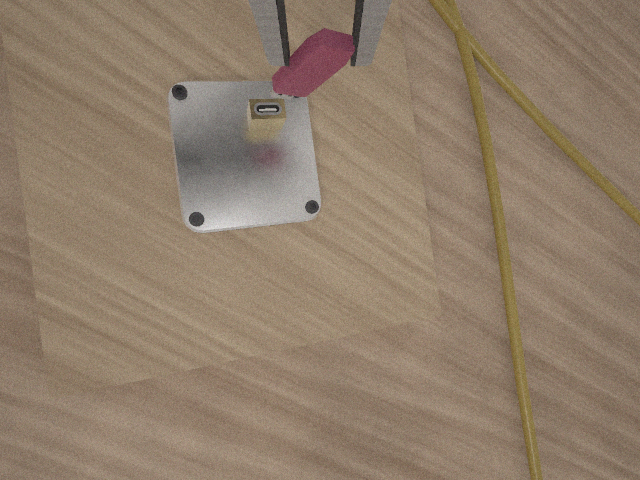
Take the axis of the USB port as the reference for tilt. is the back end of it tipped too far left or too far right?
right

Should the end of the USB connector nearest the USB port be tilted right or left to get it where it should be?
right

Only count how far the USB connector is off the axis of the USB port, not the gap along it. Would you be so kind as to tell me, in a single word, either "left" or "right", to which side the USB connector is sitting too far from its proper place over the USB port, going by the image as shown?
right

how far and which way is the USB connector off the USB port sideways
2.8 mm right

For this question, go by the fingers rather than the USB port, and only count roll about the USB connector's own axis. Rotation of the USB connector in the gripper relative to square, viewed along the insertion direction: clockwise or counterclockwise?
Counterclockwise
